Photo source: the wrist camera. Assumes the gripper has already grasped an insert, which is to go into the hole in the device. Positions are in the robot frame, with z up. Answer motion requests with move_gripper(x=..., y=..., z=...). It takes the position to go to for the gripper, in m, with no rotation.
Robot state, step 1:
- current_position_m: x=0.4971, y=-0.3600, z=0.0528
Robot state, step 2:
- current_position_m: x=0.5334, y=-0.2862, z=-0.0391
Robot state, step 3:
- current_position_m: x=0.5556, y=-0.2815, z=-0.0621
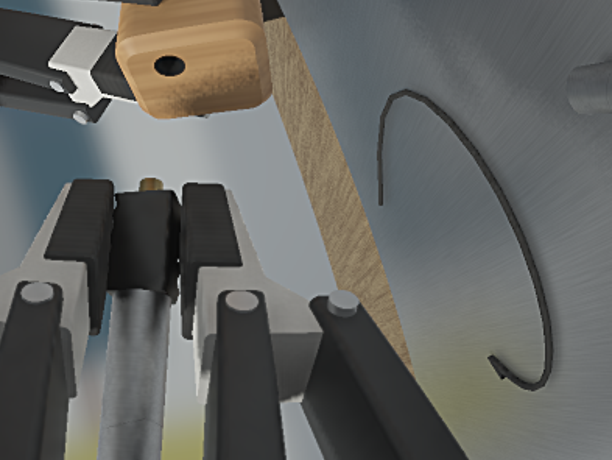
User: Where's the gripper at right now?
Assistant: x=0.5556, y=-0.2815, z=-0.0621
